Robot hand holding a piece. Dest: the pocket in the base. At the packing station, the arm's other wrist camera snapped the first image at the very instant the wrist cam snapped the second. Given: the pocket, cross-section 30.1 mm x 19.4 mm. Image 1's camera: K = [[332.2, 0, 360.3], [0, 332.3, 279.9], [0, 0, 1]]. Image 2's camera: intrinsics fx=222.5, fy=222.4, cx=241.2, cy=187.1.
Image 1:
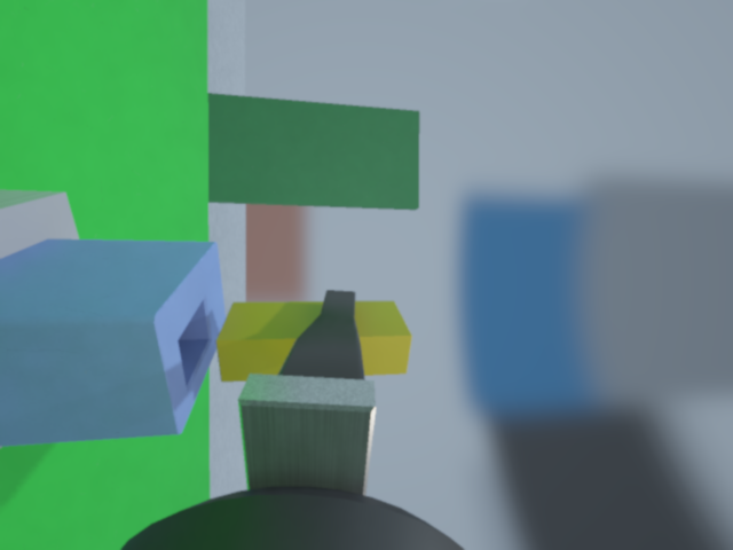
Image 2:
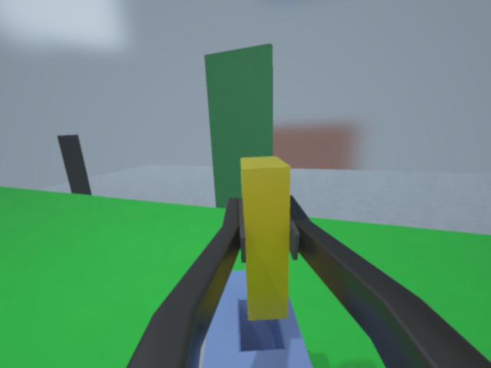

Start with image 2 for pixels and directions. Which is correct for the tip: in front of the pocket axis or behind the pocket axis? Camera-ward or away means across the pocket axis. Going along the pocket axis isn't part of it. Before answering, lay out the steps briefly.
Image 2: tip at (264, 296), pocket at (258, 319)
Image 1: tip at (227, 339), pocket at (197, 340)
Let g be the gap along the axis, d the offset away from image 2's camera, and s the offset to the right in image 2
s ≈ 2.9 mm
In image 2 it looks 10.2 mm out along the axis: 0.69 g + 0.72 d - 0.01 s = 10.2
In image 1 it looks 10.4 mm out along the axis: 0.96 g + 0.26 d + 0.13 s = 10.4
Solving: g = 8.9 mm, d = 5.7 mm
=> behind

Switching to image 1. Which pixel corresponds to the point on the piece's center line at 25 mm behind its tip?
(292, 337)

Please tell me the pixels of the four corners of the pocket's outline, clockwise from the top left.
(205, 297), (211, 339), (188, 389), (179, 341)

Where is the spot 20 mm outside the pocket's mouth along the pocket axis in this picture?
(254, 338)

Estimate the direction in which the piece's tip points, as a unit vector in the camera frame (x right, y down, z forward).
[-0.99, 0.00, -0.16]

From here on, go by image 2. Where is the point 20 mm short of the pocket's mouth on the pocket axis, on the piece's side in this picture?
(258, 285)

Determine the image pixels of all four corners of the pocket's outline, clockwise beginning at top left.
(238, 298), (273, 296), (284, 347), (240, 350)

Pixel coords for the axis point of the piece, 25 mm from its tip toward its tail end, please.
(263, 253)

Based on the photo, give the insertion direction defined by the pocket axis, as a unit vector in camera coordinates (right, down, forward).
[0.04, 0.96, 0.26]

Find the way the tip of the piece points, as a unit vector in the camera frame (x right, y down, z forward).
[0.04, 0.96, 0.26]

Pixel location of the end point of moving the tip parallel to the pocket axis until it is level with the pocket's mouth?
(264, 310)

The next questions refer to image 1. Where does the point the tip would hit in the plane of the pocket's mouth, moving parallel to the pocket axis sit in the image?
(202, 340)
